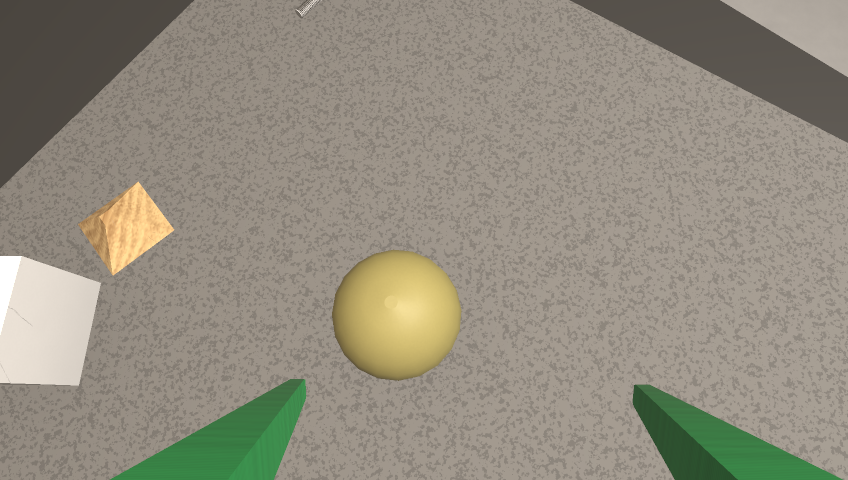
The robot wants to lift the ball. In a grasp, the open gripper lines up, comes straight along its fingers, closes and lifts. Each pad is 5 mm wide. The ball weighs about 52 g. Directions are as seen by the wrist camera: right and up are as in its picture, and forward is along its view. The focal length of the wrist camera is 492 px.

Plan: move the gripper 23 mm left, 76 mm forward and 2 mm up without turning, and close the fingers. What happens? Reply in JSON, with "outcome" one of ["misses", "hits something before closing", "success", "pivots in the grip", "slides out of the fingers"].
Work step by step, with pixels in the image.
Open fingertips: (294, 326) and (491, 328)
Their height above the table: 44 mm
Way in: clear.
The fingers overlap it by 9 mm from their tips.
They meet a corner or a slope.
That's too steep for friction to hold.
Answer: {"outcome": "slides out of the fingers"}
